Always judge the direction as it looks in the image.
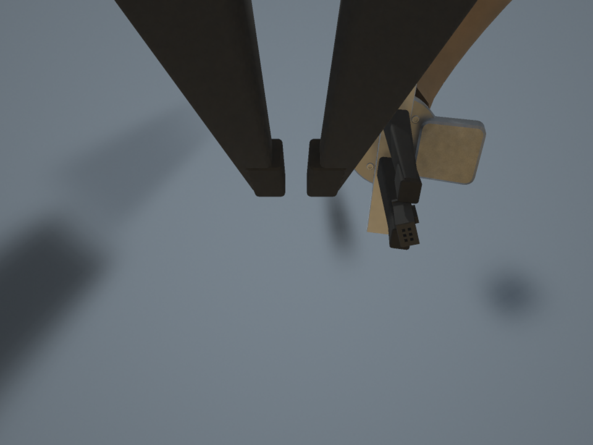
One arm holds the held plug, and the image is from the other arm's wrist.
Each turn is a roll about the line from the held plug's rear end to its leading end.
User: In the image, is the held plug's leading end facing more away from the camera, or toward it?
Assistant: toward
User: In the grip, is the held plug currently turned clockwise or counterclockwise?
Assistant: counterclockwise
